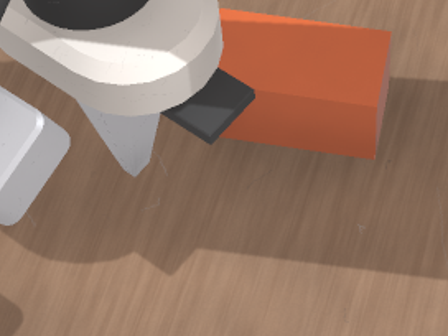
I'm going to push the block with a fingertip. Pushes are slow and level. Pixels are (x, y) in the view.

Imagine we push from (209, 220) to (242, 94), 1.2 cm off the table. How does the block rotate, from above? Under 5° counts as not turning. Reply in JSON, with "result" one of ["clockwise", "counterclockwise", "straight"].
{"result": "clockwise"}

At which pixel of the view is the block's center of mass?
(297, 84)
